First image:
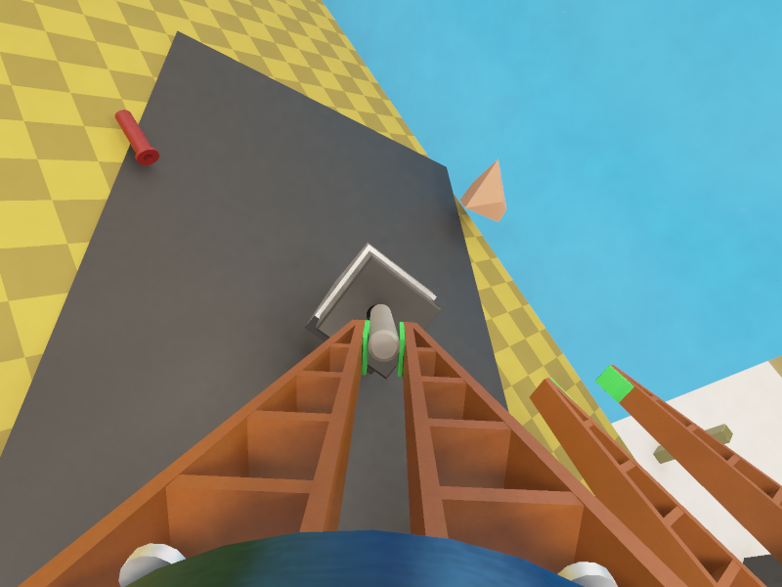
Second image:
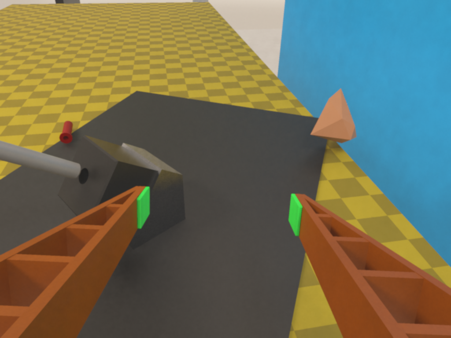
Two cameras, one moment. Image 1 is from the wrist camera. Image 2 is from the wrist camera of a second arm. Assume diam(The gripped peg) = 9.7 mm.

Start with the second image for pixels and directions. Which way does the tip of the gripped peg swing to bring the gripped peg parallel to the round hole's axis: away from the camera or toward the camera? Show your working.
If it were straight, the gripped peg would be seen about 59° from end-on
It's seen about 63° from end-on
Its rear end leans 63 - 59 = 4° away from the camera, so its tip points toward the camera
Answer: Away

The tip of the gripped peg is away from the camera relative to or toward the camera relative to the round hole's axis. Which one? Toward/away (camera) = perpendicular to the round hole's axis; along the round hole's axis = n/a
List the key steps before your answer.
The second image: tip at (77, 171), round hole at (83, 176)
The first image: tip at (380, 314), round hole at (377, 315)
Let g be the gap along the axis, d the offset away from the second image's camera, and s the offset downward in the second image
s ≈ -2.0 mm
In the second image it looks 3.9 mm out along the axis: 0.85 g + 0.53 d = 3.9
In the first image it looks 1.8 mm across the axis (right is positive): -0.86 d - 0.52 s = 1.8
Solving: g = 5.1 mm, d = -0.9 mm
Answer: Toward
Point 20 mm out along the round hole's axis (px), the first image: (379, 324)
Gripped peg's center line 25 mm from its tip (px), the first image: (381, 321)
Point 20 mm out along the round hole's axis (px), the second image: (52, 170)
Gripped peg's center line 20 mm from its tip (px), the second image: (44, 162)
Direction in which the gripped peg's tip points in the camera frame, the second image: [0.61, 0.26, 0.75]
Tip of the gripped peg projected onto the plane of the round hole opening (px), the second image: (85, 173)
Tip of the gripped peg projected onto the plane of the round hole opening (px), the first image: (380, 311)

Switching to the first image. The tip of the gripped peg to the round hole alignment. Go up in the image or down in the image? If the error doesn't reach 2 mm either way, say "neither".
neither

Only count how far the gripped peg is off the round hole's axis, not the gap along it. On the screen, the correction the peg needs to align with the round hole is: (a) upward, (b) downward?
(b) downward

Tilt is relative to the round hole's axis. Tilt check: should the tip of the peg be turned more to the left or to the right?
left

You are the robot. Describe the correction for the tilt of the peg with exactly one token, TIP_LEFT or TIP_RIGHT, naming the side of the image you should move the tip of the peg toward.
TIP_LEFT
